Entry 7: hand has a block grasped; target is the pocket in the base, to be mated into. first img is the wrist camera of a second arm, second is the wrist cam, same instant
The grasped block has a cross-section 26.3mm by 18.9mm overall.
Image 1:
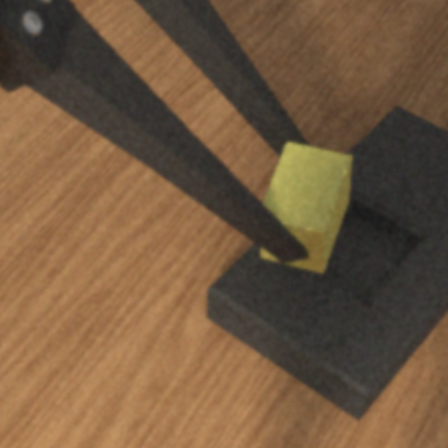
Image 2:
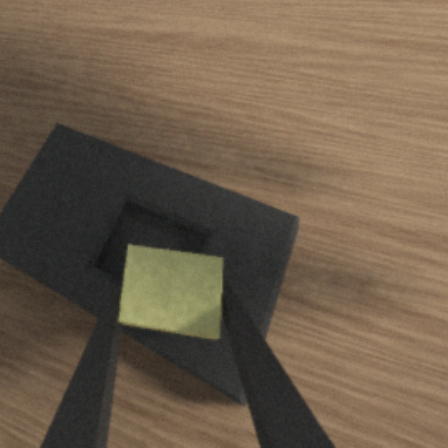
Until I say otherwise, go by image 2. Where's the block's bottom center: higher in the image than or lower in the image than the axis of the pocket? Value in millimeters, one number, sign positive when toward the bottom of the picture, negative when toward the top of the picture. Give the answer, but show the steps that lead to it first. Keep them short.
Bottom at (172, 296), pocket at (149, 249)
Gap along the axis ≈ 14.8 mm
Pushed straight in, it lands at (180, 304)
Its miss has a component of 56.7 px toward the bottom of the picture
Scale that way ≈ 3.17 px/mm
Offset = 56.7 / 3.17 = 17.9 mm
Final answer: 17.9
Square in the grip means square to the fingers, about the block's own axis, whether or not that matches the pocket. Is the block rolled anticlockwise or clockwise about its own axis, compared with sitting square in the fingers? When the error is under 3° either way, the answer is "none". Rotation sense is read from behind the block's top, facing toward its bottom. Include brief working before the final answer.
Across its bottom, its midline runs from (129, 289) to (215, 302)
Square in the fingers, that would run from (129, 298) to (215, 293)
So it's rolled about 11° clockwise
Final answer: clockwise
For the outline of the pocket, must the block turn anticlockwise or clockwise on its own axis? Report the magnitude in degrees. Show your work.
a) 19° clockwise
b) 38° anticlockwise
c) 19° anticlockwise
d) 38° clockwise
Across its bottom, its midline runs from (129, 289) to (215, 302)
Matched to the pocket, that would run from (133, 274) to (212, 318)
So it's rolled about 19° anticlockwise
Final answer: a
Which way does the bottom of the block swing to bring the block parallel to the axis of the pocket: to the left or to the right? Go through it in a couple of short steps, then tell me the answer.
Bottom at (172, 296)
20 mm back along its center line: (171, 289)
If it were straight, that would be at (159, 281)
The difference has a component of 12.2 px to the right
At about 3.63 px/mm, that's 12.2 / 3.63 = 3.4 mm
Its top leans asin(3.4 / 20) = 10° that way, so its bottom points to the left
Final answer: right
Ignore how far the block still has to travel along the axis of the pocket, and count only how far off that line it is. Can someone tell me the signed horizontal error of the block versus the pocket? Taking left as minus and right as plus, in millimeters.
+10.1 mm
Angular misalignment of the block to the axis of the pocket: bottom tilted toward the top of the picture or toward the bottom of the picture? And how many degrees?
6° up
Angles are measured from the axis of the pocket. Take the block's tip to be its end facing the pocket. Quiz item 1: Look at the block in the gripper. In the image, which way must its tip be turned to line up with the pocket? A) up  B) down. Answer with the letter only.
B
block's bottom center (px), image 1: (305, 228)
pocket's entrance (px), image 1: (360, 245)
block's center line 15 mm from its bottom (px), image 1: (305, 200)
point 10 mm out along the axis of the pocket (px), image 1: (366, 224)
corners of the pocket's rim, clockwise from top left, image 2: (125, 197), (207, 234), (176, 310), (92, 264)
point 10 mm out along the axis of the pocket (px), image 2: (142, 241)
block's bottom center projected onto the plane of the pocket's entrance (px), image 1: (300, 260)
